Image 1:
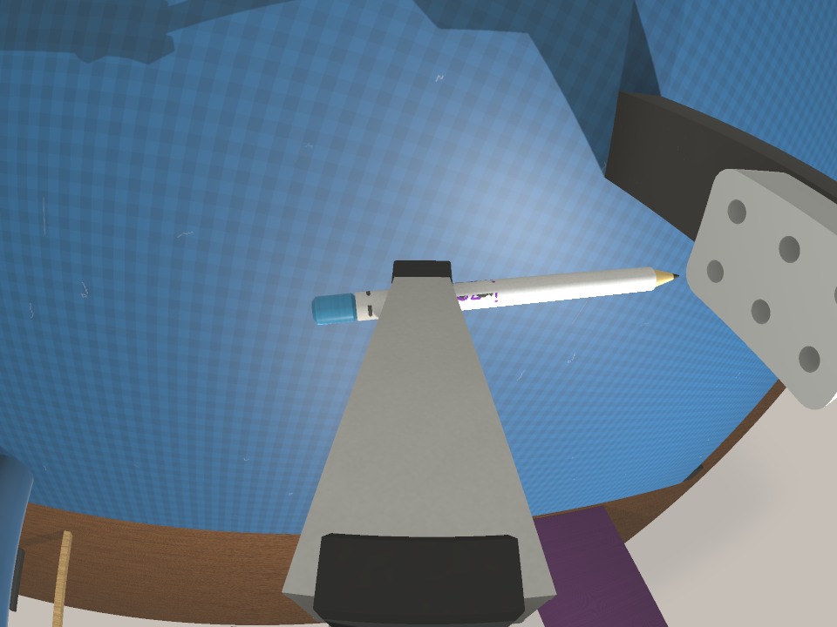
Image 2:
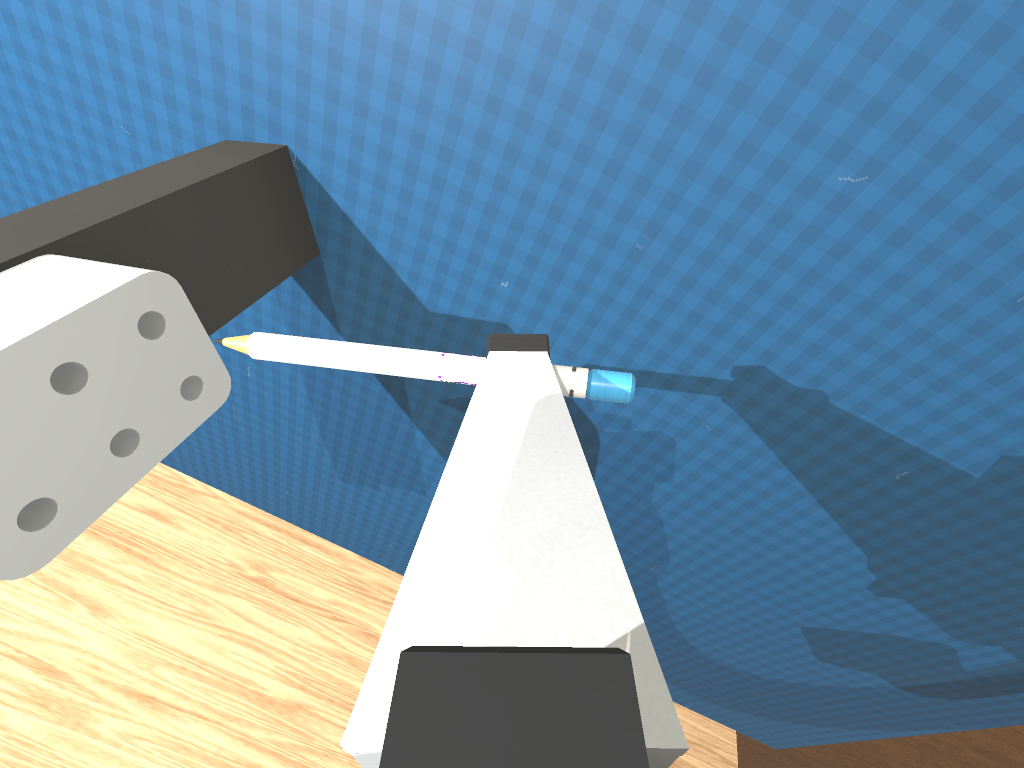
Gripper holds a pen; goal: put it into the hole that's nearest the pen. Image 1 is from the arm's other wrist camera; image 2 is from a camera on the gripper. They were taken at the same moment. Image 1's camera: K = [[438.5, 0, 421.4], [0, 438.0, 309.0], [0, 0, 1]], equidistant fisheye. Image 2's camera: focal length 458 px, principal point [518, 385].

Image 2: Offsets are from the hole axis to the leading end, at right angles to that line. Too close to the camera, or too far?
Too far.
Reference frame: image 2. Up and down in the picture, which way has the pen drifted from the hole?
Down
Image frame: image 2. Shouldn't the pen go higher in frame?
Yes
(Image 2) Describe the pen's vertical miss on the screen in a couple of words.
Too far down
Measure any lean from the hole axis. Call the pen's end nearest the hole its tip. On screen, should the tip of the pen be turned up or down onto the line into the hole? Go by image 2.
up
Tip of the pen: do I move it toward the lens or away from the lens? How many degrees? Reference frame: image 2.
Away from the lens, 4°
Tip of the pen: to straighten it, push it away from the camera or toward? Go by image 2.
Away
